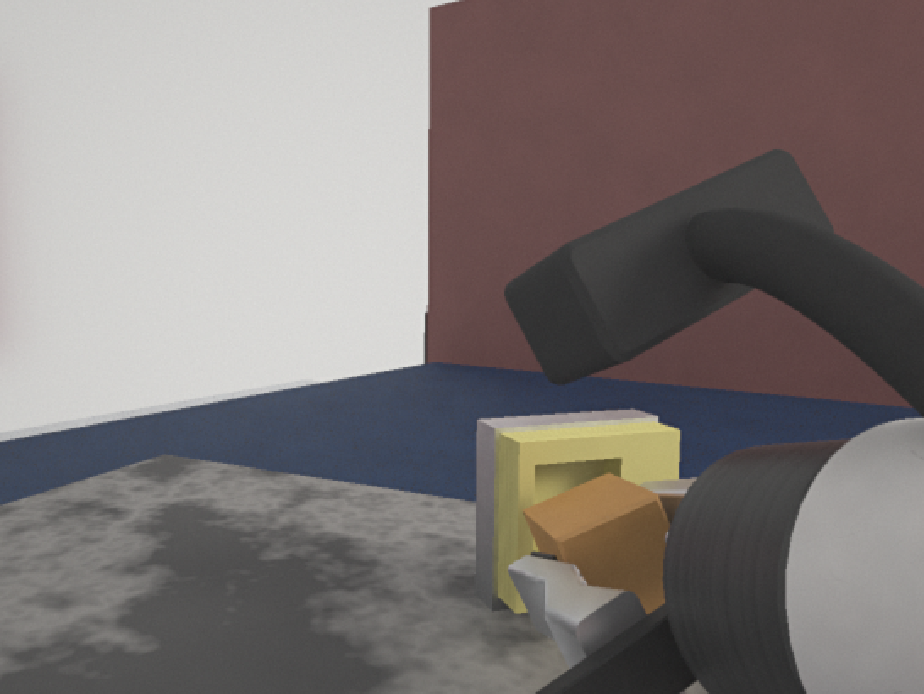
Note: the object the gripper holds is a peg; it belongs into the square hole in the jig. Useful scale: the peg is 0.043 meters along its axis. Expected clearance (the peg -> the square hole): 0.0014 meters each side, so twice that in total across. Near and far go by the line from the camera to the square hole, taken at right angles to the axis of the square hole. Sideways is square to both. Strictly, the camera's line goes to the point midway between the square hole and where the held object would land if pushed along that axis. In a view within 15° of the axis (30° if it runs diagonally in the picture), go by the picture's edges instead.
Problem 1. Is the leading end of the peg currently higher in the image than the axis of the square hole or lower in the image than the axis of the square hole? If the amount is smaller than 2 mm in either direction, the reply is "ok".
lower
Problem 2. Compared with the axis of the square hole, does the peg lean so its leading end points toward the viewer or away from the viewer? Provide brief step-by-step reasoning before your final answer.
Leading end at (582,534)
30 mm back along its center line: (613,557)
If it were straight, that would be at (637,569)
The difference has a component of 23.2 px toward the viewer
At about 2.77 px/mm, that's 23.2 / 2.77 = 8.4 mm
Its tail end leans asin(8.4 / 30) = 16° that way, so its leading end points away from the viewer
Answer: away
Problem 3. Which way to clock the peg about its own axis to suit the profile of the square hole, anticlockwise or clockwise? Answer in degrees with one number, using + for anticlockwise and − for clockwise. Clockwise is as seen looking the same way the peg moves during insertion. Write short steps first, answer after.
Across its leading end, its midline runs from (542,552) to (622,517)
Matched to the square hole, that would run from (539,536) to (626,533)
So it's rolled about 21° anticlockwise
Answer: -21
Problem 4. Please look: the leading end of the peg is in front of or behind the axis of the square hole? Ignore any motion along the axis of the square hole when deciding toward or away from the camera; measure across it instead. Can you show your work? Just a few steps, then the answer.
Leading end at (582,534), square hole at (577,509)
Gap along the axis ≈ 13.8 mm
Pushed straight in, it lands at (561,521)
Its miss has a component of 7.9 px toward the viewer
Scale that way ≈ 2.41 px/mm
Offset = 7.9 / 2.41 = 3.3 mm
Answer: in front
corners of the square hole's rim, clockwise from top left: (534,465), (621,457), (618,550), (532,562)
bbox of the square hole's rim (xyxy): [532, 457, 621, 562]
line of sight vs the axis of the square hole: 36 degrees
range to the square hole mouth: 28.3 cm
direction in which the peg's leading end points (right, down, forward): [-0.05, 0.03, 1.00]
